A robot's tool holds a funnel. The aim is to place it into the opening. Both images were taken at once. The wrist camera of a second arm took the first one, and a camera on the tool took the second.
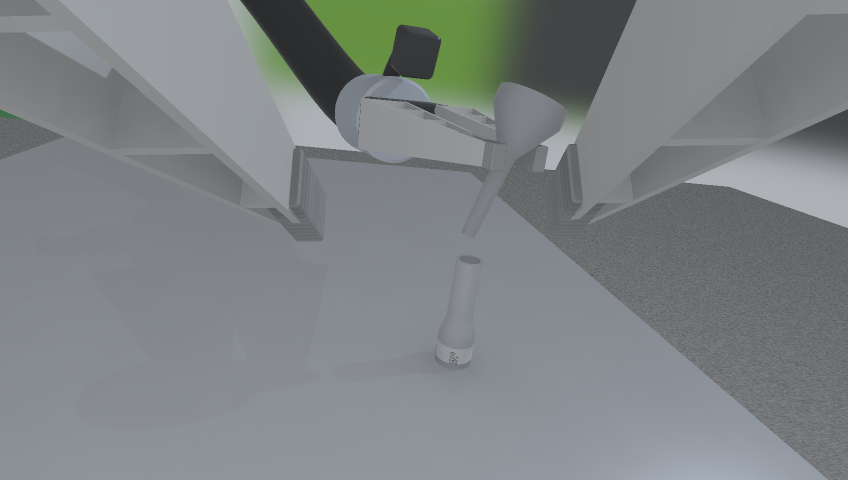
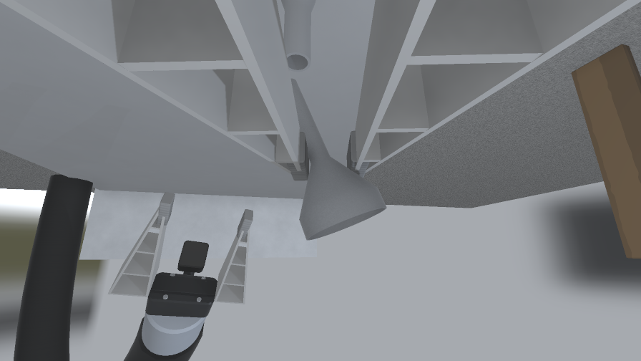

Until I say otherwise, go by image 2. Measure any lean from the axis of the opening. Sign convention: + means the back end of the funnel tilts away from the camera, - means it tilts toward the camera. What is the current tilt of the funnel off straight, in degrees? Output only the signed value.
-4.3
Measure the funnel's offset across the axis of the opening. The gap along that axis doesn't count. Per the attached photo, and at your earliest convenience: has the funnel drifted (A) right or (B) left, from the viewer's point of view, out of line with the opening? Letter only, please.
B
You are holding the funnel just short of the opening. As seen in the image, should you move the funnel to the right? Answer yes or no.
Yes
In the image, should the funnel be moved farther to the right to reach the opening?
Yes
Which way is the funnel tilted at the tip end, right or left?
Left
